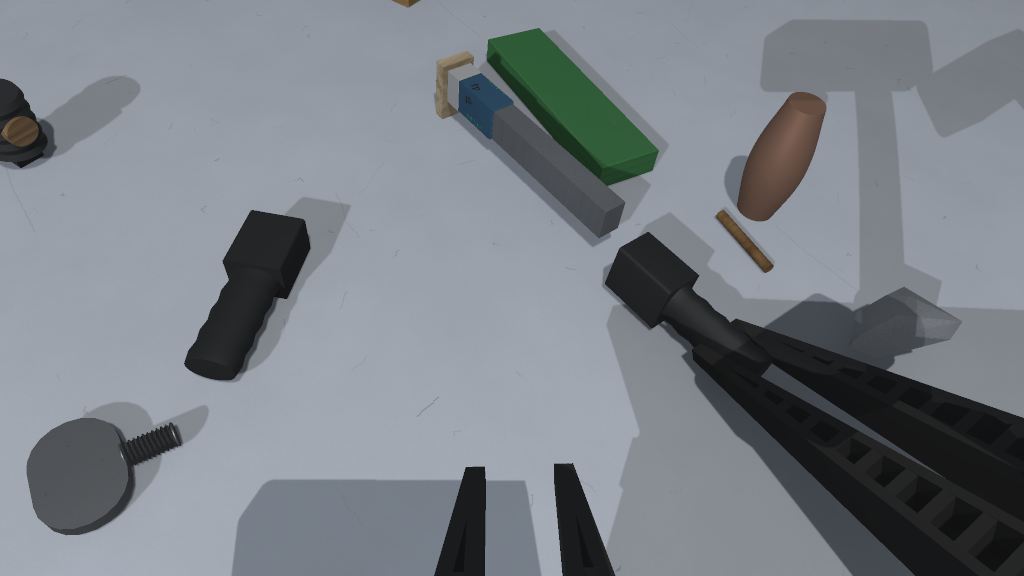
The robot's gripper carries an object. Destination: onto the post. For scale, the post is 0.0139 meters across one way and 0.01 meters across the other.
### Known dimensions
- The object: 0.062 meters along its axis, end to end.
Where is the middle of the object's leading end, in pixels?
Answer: (626, 257)
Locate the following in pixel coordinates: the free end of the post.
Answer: (612, 220)
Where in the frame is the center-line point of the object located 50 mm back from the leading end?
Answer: (730, 352)
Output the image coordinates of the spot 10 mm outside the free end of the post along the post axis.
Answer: (630, 237)
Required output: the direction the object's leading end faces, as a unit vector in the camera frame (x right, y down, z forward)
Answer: [-0.63, -0.65, 0.42]
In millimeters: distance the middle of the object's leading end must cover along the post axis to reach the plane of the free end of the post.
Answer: 14.3 mm
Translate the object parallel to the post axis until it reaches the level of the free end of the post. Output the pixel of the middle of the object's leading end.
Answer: (600, 233)
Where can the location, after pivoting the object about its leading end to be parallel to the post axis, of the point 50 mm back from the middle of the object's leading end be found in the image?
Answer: (728, 352)
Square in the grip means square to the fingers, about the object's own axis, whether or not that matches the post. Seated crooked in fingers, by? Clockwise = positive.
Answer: +12°
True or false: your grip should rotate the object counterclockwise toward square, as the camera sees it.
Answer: True
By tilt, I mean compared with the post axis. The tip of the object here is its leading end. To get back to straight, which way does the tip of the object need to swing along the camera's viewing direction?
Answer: Away from the camera
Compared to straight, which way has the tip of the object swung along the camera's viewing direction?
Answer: Toward the camera
